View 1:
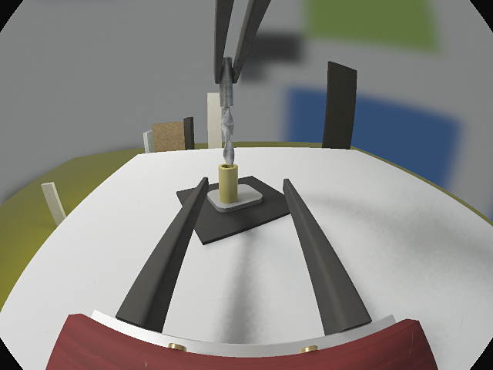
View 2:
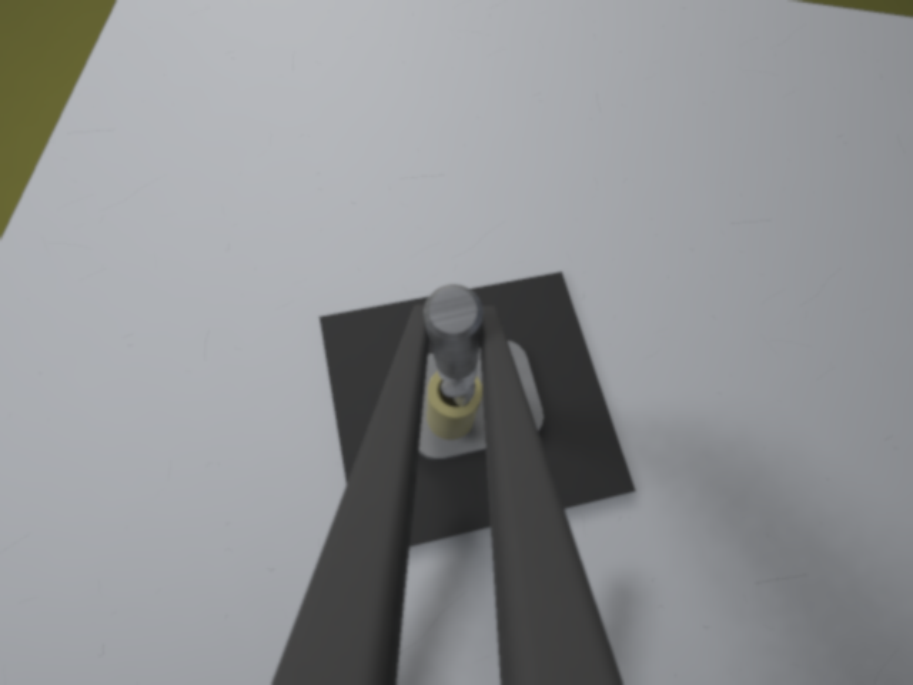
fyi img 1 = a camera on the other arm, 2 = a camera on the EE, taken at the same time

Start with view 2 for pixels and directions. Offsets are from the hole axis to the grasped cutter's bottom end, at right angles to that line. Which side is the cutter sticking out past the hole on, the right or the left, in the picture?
right
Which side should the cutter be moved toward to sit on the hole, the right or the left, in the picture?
left
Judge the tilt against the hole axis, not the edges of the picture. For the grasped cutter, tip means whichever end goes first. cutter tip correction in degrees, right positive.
-3
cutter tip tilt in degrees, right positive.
3
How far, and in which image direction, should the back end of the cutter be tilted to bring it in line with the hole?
3° to the right
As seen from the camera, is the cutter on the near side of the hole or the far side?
near
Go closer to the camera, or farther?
Farther.
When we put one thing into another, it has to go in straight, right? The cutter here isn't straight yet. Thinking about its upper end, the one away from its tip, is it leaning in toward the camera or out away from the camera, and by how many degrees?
In toward the camera, 8 degrees.
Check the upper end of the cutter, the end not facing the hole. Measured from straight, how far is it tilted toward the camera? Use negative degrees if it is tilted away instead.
8°
